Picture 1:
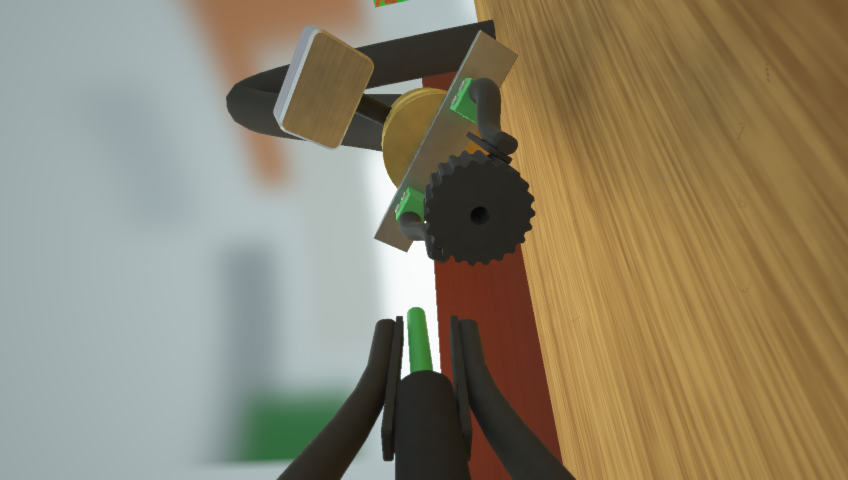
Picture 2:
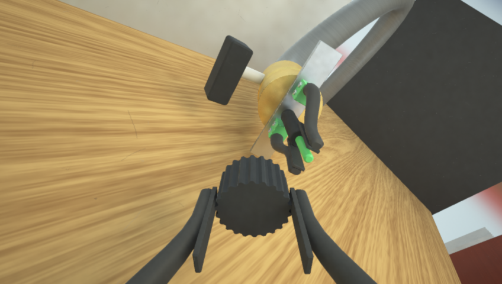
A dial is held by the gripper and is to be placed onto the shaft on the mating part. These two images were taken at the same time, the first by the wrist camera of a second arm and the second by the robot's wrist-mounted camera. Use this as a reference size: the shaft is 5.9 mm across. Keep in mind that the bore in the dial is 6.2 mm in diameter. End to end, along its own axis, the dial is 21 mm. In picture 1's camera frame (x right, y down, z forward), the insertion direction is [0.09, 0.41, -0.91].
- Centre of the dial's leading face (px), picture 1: (479, 215)
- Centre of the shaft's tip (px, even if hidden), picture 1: (415, 312)
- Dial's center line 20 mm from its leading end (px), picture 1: (471, 199)
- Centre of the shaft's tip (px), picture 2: (309, 159)
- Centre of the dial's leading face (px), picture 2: (253, 182)
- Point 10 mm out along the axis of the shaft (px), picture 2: (313, 168)
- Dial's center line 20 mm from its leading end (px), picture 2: (253, 210)
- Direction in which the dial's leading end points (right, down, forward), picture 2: [0.01, -0.48, 0.88]
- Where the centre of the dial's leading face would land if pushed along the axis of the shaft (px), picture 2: (253, 168)
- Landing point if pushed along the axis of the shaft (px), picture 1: (491, 233)
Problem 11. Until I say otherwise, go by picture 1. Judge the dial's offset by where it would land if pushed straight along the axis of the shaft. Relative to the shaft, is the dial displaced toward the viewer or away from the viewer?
Toward the viewer
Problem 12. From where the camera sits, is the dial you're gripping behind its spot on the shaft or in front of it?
In front
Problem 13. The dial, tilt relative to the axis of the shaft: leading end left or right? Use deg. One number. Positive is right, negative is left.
-3
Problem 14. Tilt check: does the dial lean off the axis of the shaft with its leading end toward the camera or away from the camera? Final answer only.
Toward
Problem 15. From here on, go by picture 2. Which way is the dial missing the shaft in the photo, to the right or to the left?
It's missing it to the left.
